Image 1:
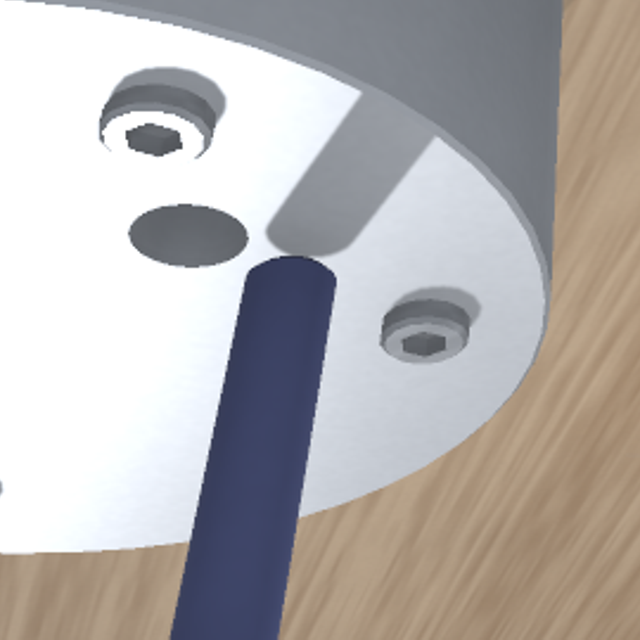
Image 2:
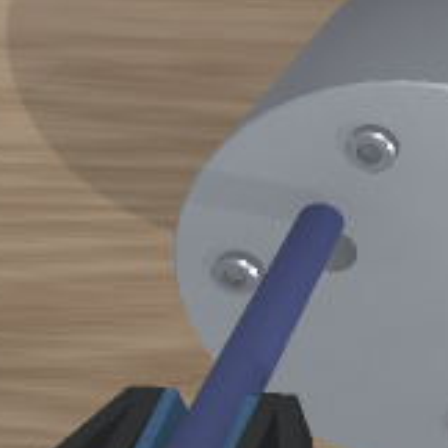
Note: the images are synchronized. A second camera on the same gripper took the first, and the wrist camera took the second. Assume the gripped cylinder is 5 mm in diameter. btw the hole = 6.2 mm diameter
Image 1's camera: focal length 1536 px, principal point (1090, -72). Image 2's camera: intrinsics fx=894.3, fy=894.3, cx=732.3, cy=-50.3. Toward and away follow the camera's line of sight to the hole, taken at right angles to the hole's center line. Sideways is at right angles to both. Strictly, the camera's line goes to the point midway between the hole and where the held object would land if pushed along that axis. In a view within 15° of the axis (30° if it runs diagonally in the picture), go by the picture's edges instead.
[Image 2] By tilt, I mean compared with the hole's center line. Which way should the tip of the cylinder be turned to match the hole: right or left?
Right
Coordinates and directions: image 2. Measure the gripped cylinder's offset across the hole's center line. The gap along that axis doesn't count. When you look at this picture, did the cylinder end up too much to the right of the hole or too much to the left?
left
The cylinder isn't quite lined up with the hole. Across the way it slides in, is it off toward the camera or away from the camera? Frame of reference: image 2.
toward
